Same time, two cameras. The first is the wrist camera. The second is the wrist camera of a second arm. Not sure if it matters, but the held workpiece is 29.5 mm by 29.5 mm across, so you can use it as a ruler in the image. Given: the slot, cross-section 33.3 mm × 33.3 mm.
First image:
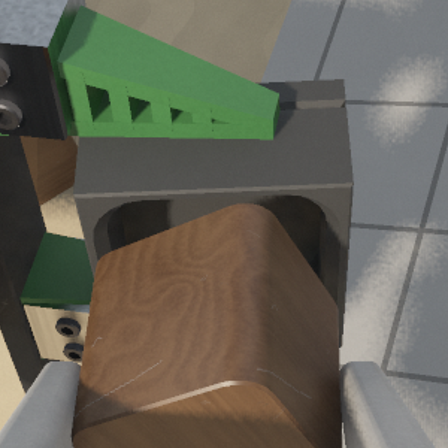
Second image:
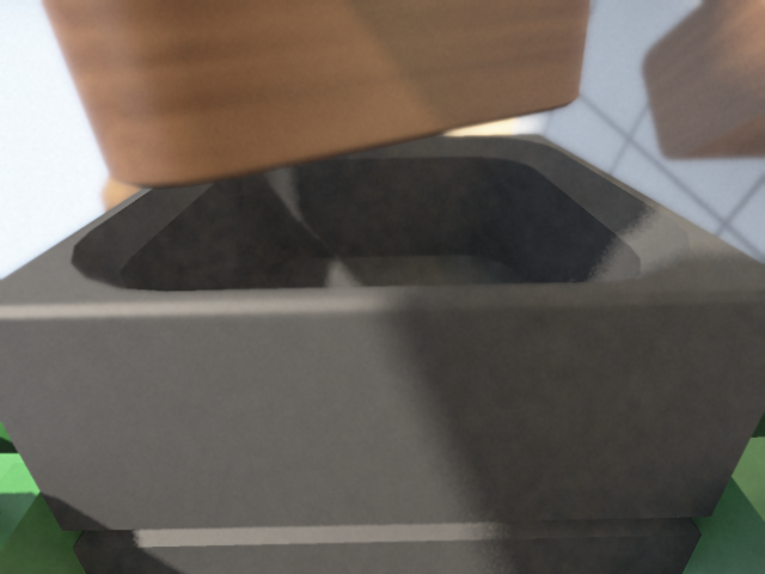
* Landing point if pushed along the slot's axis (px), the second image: [324, 181]
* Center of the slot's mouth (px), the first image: [220, 279]
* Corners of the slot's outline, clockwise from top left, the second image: [60, 275], [235, 144], [520, 137], [701, 261]
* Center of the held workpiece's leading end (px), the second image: [318, 109]

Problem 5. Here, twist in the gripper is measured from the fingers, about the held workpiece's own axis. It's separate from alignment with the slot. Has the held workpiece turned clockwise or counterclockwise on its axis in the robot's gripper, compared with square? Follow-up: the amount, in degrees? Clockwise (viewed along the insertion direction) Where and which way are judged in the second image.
30° counterclockwise
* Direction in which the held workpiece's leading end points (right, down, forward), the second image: [0.08, 0.86, 0.50]
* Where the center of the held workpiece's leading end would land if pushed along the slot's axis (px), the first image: [218, 260]

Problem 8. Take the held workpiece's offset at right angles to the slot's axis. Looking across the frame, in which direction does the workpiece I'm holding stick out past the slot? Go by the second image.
To the left.

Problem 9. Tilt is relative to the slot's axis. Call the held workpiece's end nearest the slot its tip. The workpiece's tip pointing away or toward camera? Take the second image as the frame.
away

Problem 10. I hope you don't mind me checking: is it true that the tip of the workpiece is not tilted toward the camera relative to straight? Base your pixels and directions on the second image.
Yes
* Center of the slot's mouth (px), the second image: [379, 180]
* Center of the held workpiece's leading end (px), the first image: [218, 290]
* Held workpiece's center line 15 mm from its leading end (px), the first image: [214, 368]
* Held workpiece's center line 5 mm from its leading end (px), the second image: [308, 37]

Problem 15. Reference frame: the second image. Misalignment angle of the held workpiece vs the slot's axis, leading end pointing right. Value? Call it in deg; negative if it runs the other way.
4

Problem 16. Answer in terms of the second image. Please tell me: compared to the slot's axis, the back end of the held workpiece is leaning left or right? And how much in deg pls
4° left

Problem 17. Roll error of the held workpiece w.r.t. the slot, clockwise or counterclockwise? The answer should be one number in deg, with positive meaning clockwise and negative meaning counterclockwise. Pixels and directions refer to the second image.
-26

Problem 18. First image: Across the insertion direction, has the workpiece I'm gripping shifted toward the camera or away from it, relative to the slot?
It has shifted toward the camera.

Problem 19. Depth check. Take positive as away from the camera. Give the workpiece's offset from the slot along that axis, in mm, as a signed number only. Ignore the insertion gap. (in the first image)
-4.6
